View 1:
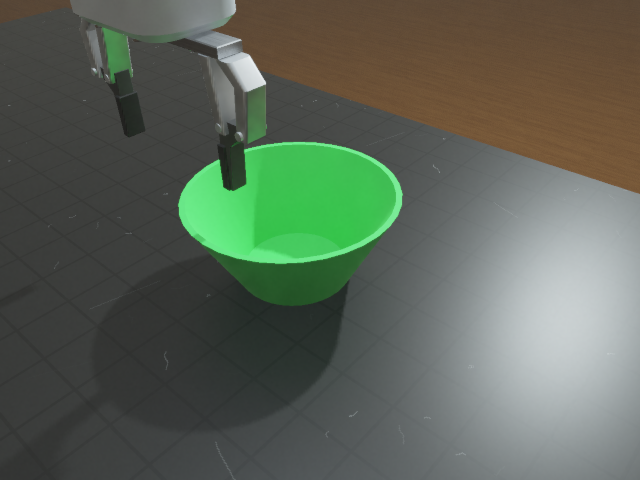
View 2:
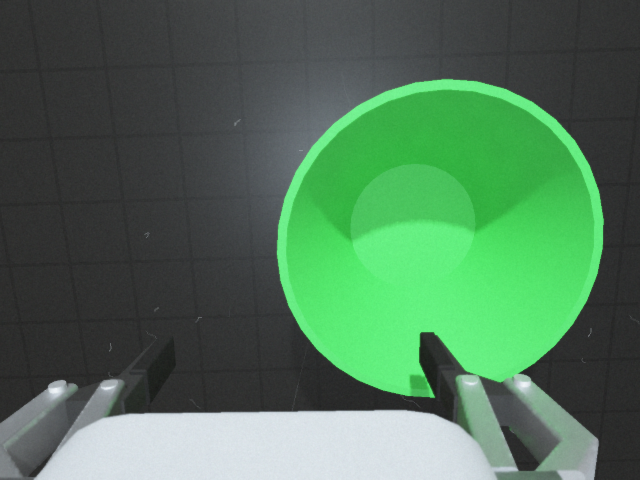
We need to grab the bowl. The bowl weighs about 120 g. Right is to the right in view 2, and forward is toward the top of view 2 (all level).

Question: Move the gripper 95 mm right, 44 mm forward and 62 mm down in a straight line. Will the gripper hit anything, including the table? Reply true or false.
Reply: true
